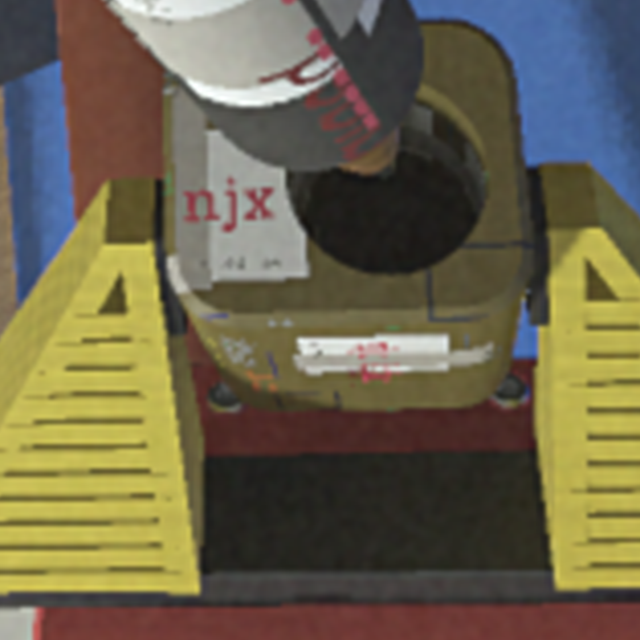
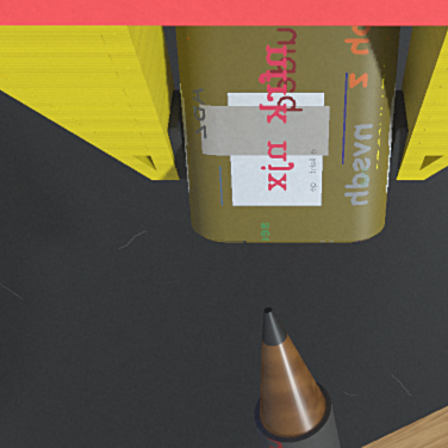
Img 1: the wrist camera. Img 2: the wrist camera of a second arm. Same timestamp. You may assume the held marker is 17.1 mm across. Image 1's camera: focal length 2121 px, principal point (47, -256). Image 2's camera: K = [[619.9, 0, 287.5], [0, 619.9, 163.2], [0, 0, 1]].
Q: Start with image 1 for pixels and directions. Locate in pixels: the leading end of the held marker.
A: (384, 166)
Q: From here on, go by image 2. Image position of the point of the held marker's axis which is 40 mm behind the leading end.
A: (301, 442)
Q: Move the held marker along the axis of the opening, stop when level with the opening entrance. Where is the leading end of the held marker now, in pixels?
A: (266, 218)
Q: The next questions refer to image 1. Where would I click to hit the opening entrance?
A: (385, 174)
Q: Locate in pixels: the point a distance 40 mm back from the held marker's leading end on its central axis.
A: (272, 4)
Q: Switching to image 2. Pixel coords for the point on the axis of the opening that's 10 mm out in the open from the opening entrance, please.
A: (267, 249)
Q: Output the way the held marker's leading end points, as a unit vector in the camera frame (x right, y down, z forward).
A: [-0.17, -0.86, -0.47]
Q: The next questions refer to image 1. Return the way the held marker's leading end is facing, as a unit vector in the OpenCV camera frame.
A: [0.33, 0.45, 0.83]
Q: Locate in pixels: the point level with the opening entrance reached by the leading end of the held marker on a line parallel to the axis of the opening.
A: (387, 223)
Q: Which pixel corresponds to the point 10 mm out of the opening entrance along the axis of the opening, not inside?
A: (384, 147)
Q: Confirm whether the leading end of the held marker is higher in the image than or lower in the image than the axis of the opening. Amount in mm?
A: Lower, 5 mm
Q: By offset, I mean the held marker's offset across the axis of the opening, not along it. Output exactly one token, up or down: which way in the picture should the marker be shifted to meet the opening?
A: up
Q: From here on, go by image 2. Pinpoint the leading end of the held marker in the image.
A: (267, 310)
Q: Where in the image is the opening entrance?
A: (266, 205)
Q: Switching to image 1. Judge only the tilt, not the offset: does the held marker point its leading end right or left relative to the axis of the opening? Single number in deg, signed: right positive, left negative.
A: +10
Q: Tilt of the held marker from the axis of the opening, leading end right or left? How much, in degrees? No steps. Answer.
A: Right, 10°
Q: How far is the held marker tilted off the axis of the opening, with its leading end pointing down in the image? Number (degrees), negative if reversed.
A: +2
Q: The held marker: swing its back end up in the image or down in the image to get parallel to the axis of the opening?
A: Down
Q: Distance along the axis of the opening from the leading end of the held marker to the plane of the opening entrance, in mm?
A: 21 mm
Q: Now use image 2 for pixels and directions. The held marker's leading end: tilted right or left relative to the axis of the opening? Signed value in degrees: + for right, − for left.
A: -10
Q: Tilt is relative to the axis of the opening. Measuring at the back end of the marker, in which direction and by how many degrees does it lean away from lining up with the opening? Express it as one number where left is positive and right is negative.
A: -10°
